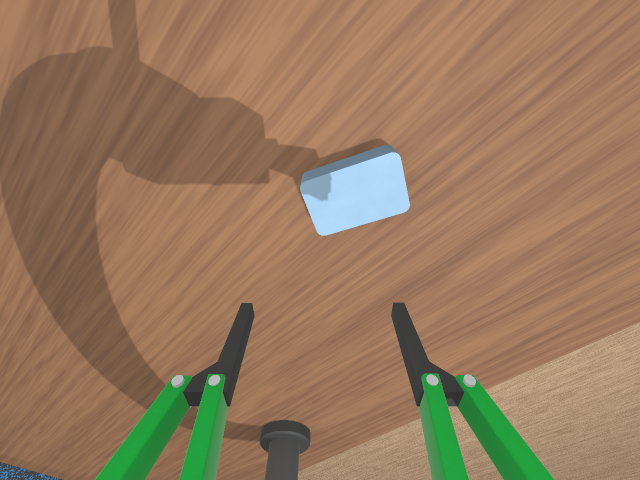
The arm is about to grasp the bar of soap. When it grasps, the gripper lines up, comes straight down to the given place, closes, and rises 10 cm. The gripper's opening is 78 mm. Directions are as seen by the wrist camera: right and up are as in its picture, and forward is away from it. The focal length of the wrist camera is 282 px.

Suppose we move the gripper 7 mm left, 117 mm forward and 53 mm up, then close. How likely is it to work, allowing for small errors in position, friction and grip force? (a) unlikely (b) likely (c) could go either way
a

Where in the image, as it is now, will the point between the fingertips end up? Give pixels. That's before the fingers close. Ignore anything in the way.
(314, 225)

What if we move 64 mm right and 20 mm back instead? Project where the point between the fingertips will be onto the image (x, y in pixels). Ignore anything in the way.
(452, 318)

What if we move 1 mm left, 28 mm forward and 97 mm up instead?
(321, 153)

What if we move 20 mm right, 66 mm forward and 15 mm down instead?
(347, 307)

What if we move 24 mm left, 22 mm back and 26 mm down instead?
(272, 373)
